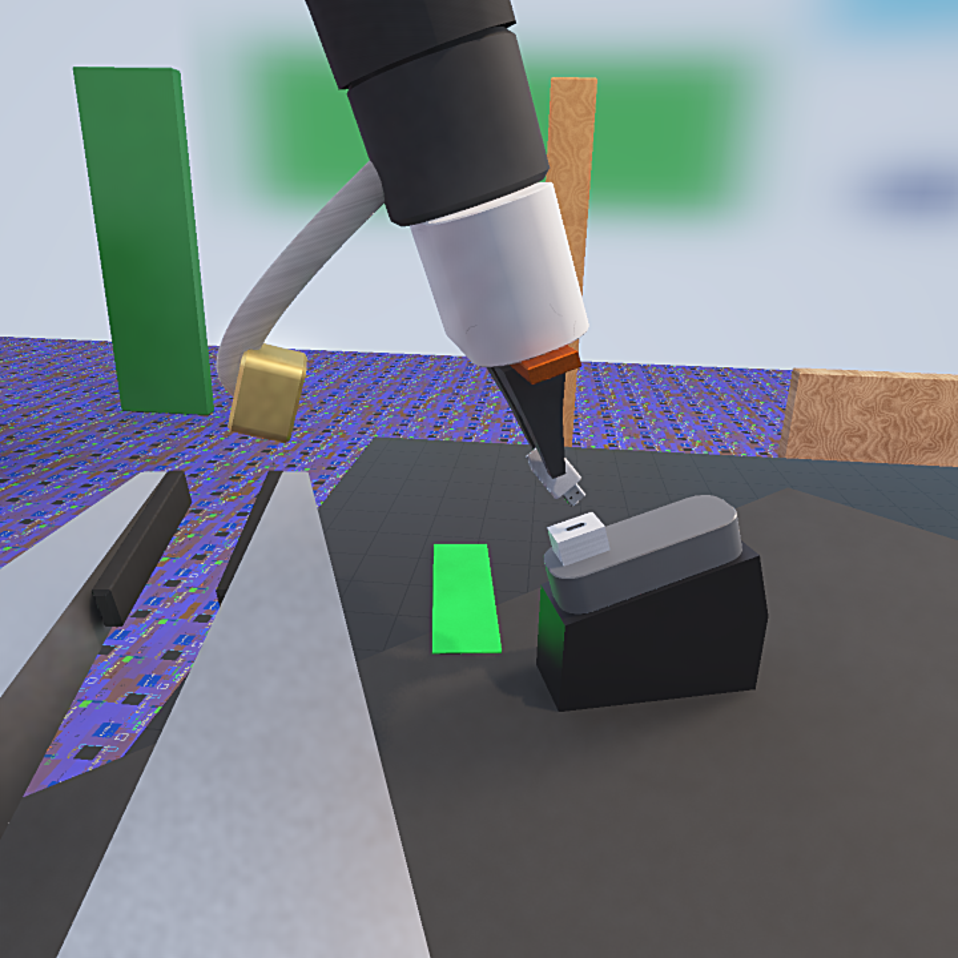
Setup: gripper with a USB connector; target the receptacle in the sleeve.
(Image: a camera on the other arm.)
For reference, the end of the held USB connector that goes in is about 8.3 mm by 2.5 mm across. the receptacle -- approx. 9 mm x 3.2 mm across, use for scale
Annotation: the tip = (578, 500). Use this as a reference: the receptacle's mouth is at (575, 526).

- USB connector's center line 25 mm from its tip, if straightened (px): (566, 449)
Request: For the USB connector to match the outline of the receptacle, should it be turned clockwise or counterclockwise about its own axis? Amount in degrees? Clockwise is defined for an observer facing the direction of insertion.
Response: Unclear from this view: probably between 28° clockwise and 5° counterclockwise. I'd look again from closer, or from another side.
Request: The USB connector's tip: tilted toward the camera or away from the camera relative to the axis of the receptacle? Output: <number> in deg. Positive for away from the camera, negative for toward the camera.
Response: -14
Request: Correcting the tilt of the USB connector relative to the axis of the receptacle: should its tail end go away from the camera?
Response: no
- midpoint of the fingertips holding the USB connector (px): (551, 468)
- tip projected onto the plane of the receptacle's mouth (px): (584, 526)
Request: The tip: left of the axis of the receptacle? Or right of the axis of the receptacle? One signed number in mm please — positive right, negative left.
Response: 4.1
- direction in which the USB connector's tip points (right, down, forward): [0.64, 0.77, 0.08]
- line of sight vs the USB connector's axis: 79°
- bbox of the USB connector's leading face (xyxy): [571, 494, 585, 507]
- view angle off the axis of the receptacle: 62°
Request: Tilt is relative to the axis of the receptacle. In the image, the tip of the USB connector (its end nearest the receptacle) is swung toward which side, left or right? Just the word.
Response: right
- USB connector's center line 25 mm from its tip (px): (542, 456)
